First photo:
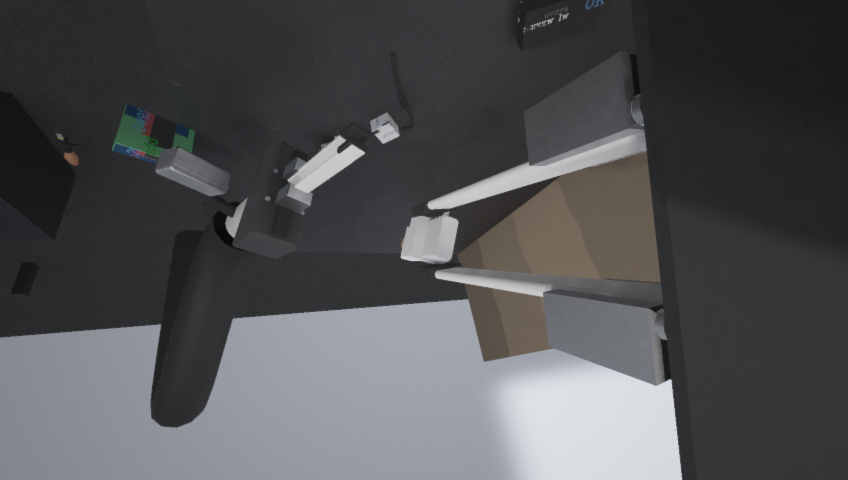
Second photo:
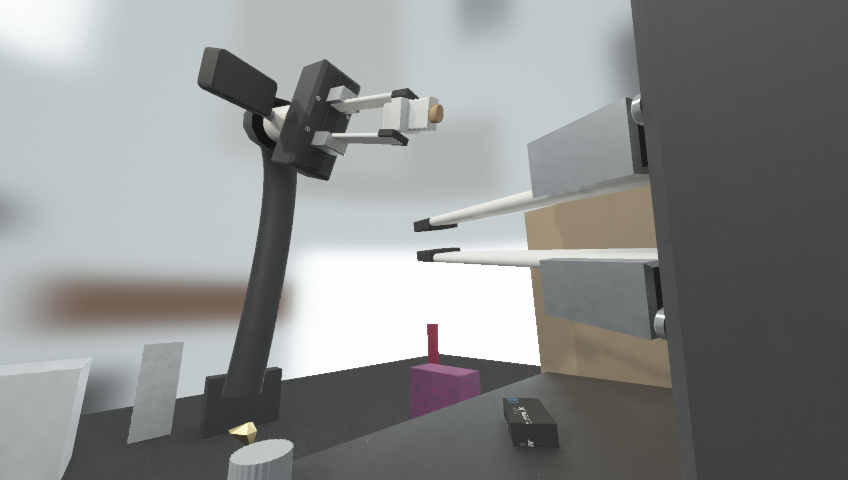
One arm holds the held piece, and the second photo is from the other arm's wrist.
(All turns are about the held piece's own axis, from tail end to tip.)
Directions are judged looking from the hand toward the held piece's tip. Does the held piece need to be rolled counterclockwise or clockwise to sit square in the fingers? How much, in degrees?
20 degrees counterclockwise

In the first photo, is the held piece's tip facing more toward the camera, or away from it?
Away
